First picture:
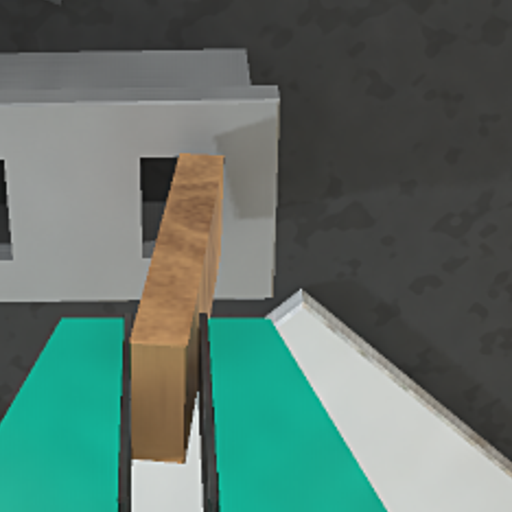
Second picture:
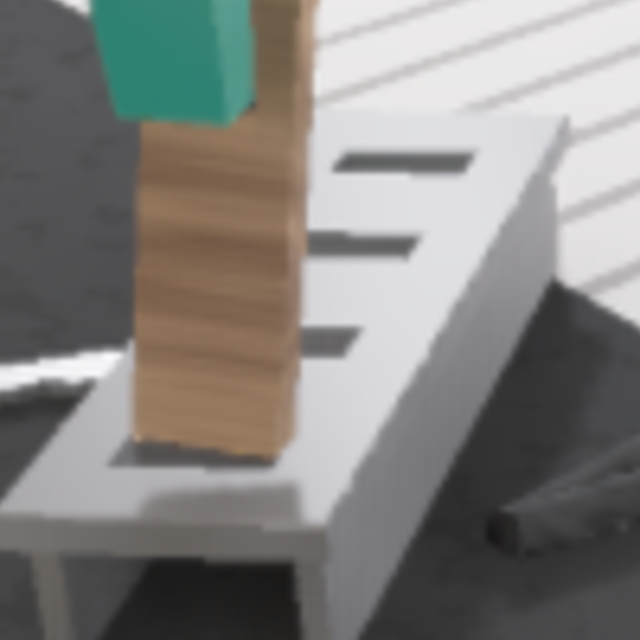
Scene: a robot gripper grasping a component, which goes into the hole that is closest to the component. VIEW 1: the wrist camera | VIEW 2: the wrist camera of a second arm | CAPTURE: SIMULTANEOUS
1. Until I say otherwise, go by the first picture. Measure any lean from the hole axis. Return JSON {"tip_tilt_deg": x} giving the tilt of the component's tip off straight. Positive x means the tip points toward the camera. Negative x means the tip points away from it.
{"tip_tilt_deg": -8}

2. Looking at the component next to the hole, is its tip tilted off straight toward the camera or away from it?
Its tip is tilted off away from the camera.

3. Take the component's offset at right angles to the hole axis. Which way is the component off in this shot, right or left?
It's off to the right.

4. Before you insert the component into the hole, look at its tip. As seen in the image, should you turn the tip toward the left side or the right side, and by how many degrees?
The left side, 7 degrees

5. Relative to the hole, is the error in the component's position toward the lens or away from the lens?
Toward the lens

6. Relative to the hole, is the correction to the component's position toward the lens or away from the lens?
Away from the lens

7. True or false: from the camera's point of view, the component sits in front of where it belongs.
True
